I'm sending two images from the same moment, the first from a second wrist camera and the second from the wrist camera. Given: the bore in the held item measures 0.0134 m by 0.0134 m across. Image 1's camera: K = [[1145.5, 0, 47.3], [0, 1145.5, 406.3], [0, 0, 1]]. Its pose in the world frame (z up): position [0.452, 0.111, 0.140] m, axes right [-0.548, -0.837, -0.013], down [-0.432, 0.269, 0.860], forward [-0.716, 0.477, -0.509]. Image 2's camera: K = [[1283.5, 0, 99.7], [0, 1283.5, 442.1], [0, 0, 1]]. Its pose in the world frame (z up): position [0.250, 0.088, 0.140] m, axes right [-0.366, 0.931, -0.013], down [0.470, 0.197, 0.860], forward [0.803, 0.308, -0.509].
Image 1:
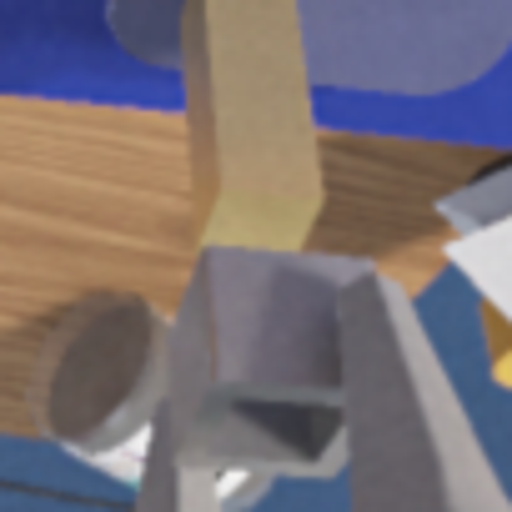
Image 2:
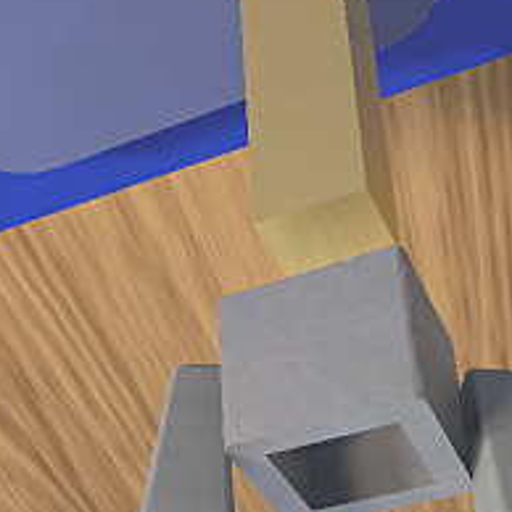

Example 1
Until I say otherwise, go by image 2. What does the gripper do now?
It's lined up and straight, so slide it straight on.
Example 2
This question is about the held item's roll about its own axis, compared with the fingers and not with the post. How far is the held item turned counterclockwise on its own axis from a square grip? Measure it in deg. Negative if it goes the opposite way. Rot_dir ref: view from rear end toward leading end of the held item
28
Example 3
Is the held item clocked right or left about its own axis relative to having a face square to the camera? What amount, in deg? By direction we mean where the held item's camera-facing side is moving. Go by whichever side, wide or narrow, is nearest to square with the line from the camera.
Left, 15°
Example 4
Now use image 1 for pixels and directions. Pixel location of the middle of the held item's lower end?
[264, 300]
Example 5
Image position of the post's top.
[257, 228]
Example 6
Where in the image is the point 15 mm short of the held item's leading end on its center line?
[275, 408]
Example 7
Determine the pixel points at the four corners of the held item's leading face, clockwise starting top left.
[203, 241], [375, 257], [317, 352], [164, 339]
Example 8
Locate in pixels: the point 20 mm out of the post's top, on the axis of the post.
[271, 362]
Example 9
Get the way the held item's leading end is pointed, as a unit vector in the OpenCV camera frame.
[0.01, -0.86, 0.51]
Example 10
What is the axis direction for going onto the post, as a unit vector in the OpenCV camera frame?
[0.01, -0.86, 0.51]
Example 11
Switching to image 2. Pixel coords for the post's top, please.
[329, 240]
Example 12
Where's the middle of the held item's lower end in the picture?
[337, 322]
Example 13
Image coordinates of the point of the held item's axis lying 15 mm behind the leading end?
[350, 442]
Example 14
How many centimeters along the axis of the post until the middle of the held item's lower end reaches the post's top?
1.12 cm
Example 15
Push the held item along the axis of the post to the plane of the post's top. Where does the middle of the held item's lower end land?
[329, 241]
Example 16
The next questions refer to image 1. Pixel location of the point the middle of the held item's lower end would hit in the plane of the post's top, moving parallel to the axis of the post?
[256, 228]
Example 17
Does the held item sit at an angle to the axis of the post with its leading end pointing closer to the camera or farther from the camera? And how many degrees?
0°
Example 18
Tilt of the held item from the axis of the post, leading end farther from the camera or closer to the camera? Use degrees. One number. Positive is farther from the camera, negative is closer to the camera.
0
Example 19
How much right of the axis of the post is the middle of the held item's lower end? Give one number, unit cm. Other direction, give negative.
-0.01
